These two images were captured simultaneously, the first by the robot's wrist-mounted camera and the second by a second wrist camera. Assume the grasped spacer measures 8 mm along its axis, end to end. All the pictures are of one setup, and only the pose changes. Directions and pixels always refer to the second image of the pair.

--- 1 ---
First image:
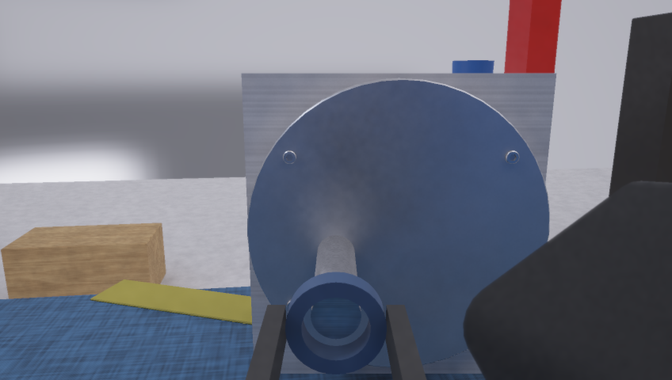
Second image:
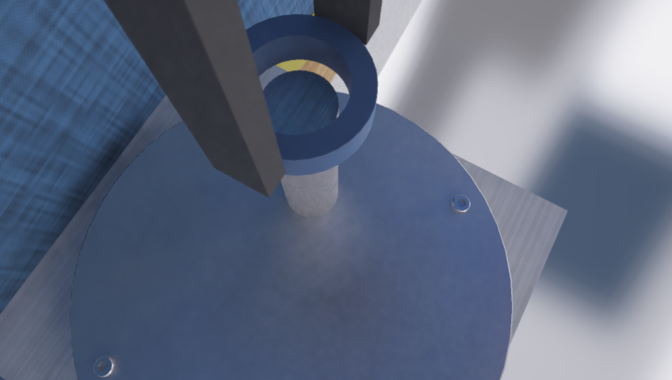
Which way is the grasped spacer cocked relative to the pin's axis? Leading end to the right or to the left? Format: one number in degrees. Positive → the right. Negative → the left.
0

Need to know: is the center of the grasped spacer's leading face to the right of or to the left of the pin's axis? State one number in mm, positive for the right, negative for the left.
0

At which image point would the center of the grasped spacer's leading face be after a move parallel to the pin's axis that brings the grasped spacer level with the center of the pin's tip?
(298, 105)

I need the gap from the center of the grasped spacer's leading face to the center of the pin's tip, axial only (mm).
0

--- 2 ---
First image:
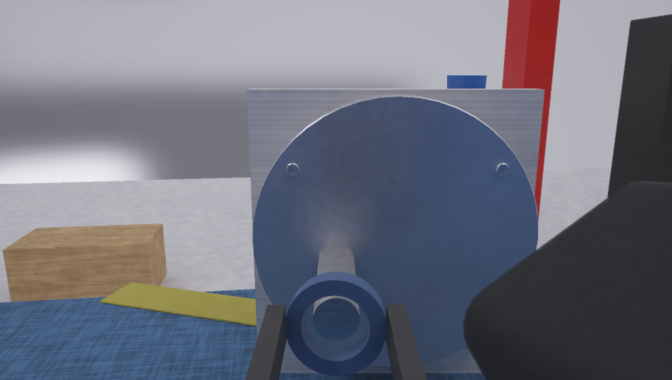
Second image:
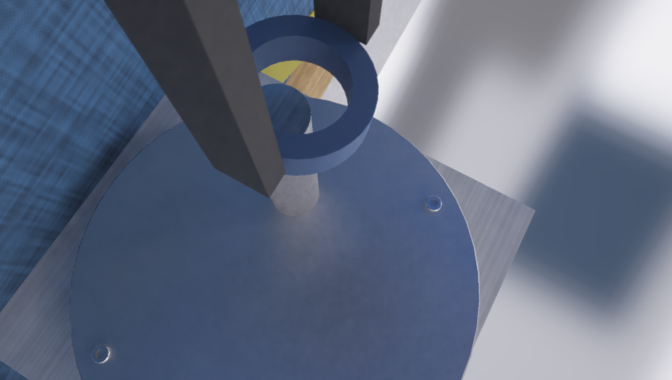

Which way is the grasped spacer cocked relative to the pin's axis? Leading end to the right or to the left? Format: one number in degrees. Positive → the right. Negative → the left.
-6

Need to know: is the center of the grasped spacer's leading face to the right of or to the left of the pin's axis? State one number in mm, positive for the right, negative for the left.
+4

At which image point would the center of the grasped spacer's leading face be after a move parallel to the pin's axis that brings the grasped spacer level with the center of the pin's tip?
(299, 129)

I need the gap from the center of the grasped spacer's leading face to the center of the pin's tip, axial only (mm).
10
